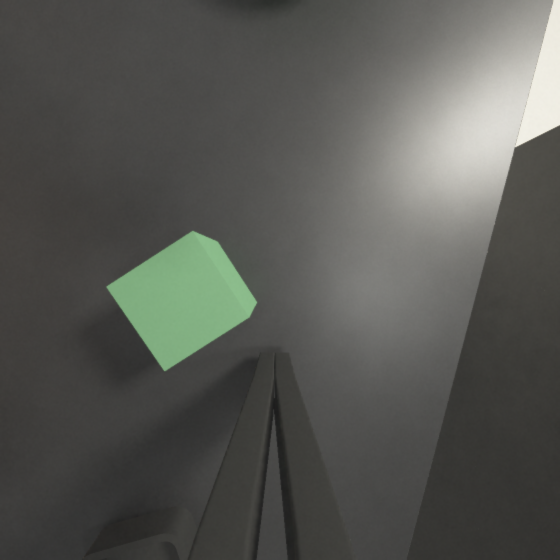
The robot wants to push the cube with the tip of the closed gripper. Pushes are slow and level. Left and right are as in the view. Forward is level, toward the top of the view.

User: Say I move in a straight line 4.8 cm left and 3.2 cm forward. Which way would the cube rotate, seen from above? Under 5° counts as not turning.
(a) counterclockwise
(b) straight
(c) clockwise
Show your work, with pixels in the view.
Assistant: The push goes from (274, 369) to (193, 317).
In the view, it goes mostly left.
The center of mass is at (195, 295). Projected to the push's height, it's at (204, 292).
The push's line passes below the center of mass.
Pushing left, below the center of mass, turns it clockwise.
Answer: c

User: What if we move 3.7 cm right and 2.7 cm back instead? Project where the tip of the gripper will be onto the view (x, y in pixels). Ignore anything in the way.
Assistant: (334, 413)

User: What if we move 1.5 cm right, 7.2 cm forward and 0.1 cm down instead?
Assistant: (300, 248)
